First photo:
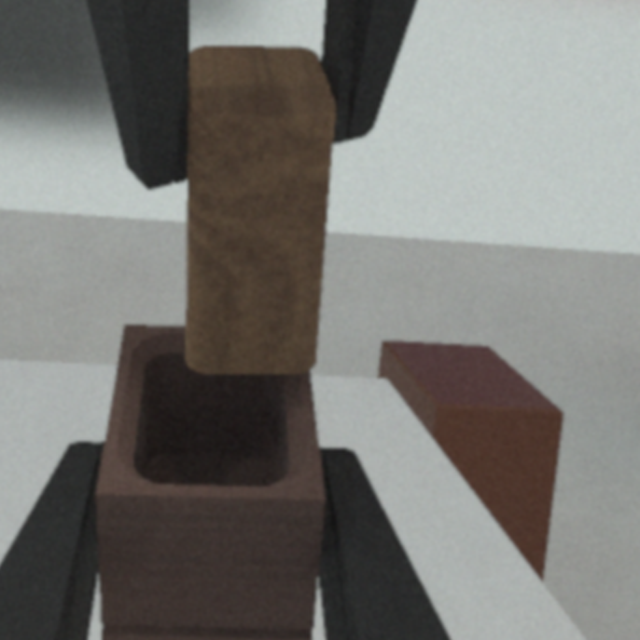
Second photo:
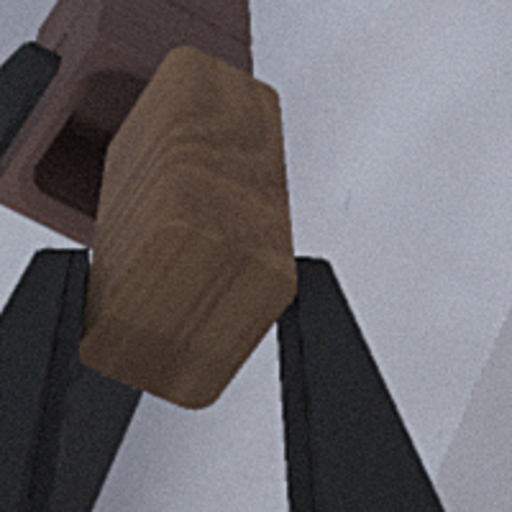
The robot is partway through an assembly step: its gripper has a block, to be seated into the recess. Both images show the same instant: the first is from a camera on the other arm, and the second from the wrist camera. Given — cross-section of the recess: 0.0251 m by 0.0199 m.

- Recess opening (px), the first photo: (213, 401)
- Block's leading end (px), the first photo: (247, 322)
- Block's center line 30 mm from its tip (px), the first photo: (255, 136)
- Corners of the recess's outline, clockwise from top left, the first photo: (146, 340), (282, 343), (292, 475), (129, 471)
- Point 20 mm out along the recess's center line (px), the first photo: (216, 276)
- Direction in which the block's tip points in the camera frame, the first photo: [-0.02, 0.92, 0.39]
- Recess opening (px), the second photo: (120, 162)
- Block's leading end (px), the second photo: (193, 126)
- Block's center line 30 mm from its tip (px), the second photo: (187, 269)
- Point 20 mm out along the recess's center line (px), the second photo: (108, 252)
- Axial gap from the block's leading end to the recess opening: 3.4 mm
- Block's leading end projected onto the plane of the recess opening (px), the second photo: (193, 113)
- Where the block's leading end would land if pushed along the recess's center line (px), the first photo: (246, 341)

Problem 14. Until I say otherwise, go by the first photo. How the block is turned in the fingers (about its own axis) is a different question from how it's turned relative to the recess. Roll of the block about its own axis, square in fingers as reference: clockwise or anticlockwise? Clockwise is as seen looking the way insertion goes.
Clockwise

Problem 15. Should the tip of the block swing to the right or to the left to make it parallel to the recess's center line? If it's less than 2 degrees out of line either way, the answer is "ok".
ok

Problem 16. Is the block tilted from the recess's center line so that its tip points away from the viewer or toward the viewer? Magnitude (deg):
0 degrees

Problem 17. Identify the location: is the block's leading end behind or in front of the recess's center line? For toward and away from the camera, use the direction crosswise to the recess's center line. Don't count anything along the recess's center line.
Behind

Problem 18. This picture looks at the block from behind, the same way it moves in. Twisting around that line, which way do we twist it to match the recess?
Clockwise.

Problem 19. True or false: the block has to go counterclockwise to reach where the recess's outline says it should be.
False.

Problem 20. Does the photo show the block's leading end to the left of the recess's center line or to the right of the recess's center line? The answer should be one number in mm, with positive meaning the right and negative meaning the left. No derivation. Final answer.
4.5

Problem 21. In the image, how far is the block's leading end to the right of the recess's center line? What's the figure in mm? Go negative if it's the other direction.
4.5
